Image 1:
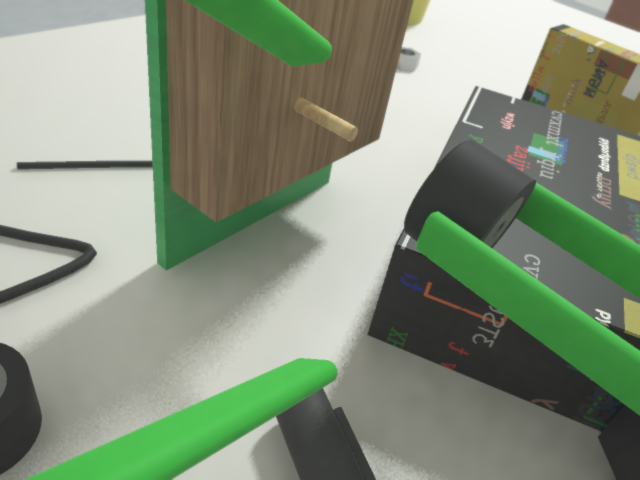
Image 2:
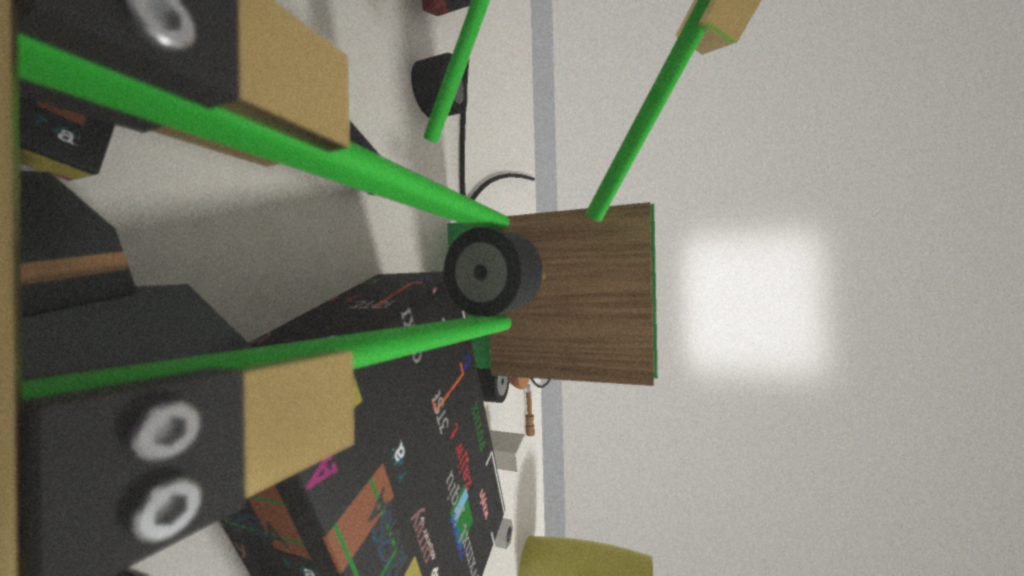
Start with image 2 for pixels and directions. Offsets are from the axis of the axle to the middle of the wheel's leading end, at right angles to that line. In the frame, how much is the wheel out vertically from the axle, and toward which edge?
2.8 mm, toward the top edge

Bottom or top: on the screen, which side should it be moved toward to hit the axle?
bottom

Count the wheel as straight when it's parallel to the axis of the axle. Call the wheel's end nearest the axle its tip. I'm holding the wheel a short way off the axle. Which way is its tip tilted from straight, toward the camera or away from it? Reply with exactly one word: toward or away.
toward

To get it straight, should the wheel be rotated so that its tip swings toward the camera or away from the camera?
Away from the camera

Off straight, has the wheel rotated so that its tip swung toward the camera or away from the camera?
Toward the camera
